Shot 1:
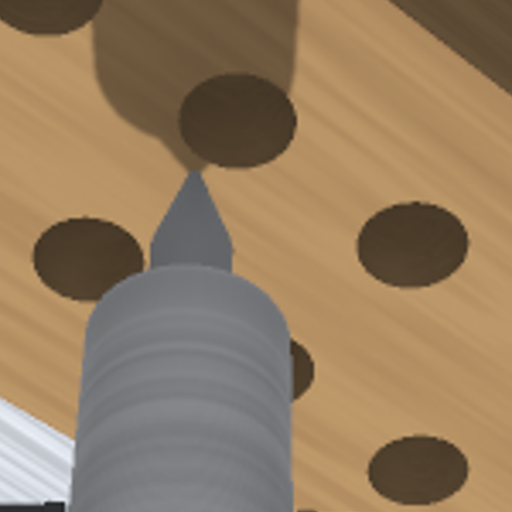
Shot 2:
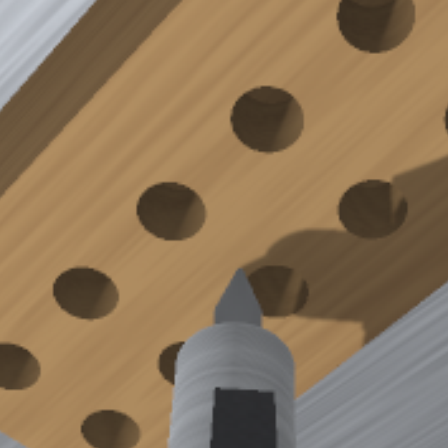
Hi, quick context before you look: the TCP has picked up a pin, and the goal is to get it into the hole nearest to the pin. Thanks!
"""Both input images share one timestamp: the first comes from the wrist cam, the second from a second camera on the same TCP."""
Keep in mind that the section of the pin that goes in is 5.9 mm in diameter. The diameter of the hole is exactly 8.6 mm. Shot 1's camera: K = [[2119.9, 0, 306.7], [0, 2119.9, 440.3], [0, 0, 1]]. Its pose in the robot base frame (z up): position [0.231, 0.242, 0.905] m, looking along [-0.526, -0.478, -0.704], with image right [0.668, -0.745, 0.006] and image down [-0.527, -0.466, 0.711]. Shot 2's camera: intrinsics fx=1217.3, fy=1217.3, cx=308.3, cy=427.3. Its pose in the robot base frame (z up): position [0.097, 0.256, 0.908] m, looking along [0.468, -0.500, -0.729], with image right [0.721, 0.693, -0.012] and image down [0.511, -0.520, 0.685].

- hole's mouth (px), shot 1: (237,122)
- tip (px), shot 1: (194,174)
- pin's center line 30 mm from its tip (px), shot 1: (183,457)
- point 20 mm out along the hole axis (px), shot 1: (232,306)
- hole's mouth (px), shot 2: (275,292)
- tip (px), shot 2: (239,271)
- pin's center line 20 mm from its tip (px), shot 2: (235,373)
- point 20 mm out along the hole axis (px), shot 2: (270,394)
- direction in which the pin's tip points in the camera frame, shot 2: [-0.01, -0.69, 0.72]
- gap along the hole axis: 0.2 mm
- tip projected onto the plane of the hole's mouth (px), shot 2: (239,270)
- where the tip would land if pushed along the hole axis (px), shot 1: (194,173)
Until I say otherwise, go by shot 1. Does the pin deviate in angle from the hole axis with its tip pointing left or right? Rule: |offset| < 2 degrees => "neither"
neither
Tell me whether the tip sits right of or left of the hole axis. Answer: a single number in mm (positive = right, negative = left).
-3.0
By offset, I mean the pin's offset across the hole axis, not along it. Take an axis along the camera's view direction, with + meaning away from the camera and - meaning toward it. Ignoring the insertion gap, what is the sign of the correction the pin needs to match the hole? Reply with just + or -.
-
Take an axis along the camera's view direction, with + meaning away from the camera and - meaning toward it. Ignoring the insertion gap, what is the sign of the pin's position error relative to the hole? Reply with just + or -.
+
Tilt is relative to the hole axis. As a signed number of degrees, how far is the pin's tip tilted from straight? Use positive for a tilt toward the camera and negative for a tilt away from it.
-2°
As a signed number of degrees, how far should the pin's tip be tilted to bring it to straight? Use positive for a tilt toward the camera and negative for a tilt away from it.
+2°
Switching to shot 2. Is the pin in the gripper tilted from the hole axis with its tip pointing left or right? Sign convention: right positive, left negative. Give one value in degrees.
-2
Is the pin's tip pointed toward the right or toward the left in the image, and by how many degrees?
Toward the left, 2°
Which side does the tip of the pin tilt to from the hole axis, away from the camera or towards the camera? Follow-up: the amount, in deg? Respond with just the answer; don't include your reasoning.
0 degrees
